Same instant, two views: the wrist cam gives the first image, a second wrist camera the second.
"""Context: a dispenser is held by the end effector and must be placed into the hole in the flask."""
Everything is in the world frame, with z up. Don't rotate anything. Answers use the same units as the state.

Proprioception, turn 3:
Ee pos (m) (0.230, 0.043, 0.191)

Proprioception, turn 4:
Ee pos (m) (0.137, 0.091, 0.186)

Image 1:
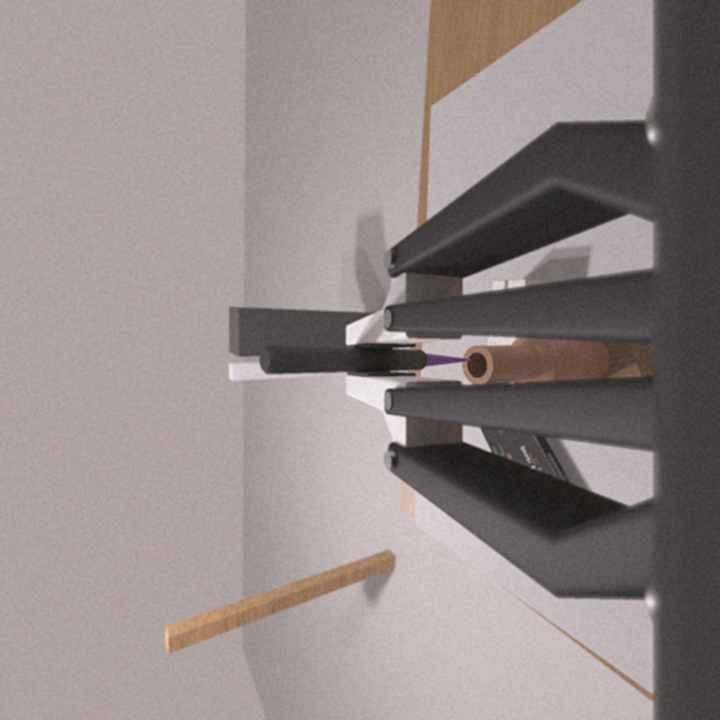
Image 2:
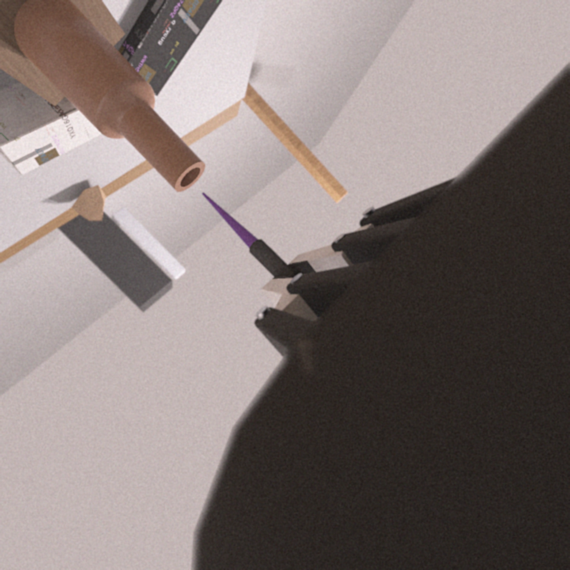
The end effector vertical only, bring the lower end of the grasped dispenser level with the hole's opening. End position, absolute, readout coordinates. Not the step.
(0.137, 0.091, 0.174)
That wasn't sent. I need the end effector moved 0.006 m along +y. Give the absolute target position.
(0.137, 0.097, 0.186)
